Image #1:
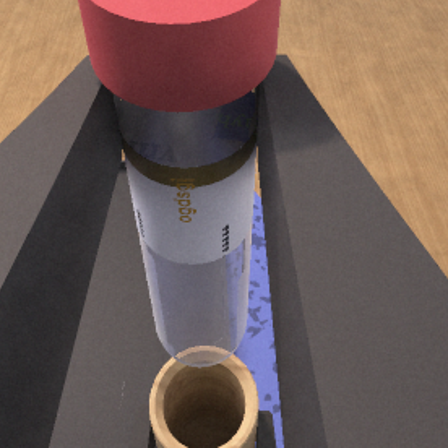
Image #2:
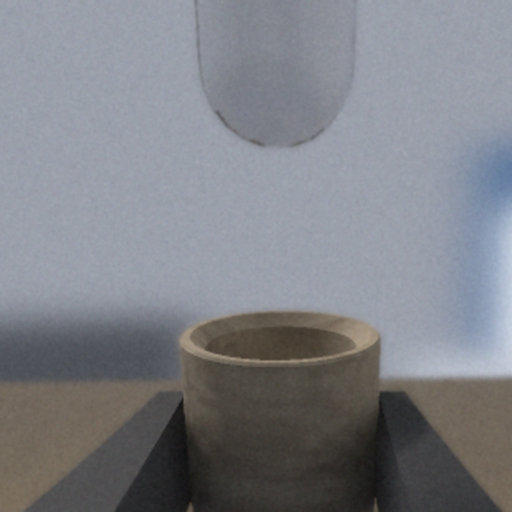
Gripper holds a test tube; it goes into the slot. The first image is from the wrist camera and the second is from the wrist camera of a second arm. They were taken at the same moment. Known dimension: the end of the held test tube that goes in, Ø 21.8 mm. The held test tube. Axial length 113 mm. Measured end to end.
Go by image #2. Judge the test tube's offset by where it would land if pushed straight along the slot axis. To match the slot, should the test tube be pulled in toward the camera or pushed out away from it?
Pulled in
